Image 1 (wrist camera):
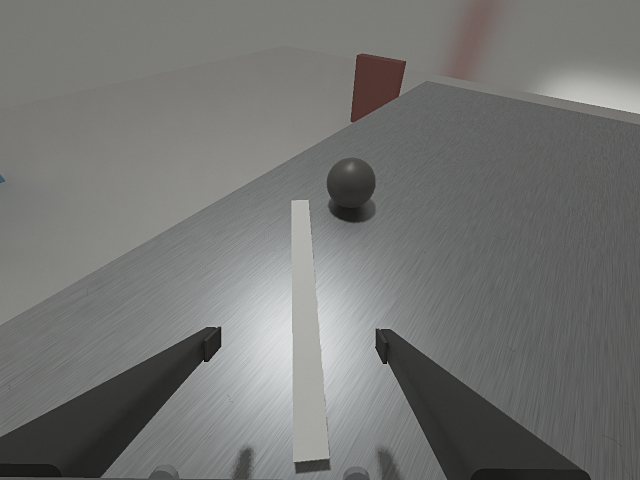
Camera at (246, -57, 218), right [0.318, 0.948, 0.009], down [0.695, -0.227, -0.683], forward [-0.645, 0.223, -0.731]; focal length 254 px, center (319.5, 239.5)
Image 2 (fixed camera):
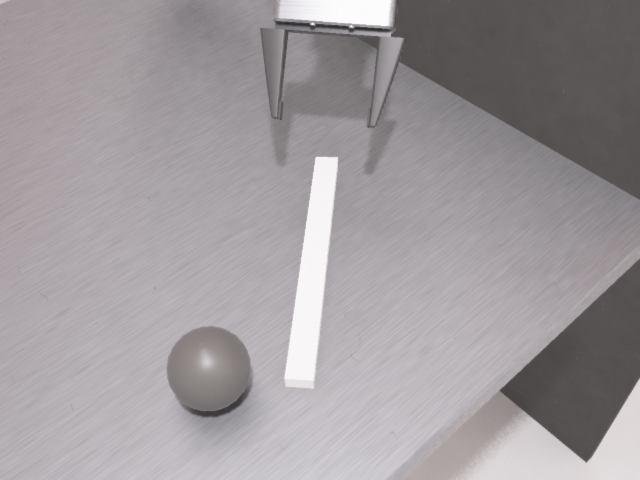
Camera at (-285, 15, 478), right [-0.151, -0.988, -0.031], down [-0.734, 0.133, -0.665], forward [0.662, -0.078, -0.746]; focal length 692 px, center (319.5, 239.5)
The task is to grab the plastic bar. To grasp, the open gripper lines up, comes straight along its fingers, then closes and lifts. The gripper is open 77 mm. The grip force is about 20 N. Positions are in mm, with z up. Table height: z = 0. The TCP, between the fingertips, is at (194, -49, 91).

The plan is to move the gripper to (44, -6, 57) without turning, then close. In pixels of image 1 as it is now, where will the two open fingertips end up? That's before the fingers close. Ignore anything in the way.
(264, 197) and (340, 198)

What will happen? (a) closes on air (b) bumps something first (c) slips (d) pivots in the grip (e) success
a
